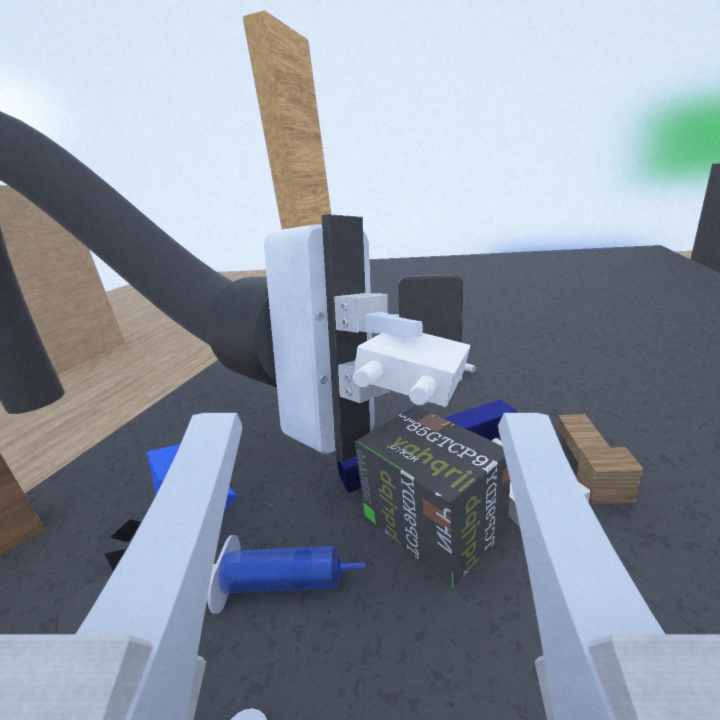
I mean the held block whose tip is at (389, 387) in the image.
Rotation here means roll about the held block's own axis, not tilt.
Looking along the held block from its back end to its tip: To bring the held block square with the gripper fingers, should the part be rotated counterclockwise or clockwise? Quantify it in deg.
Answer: Clockwise, 13°
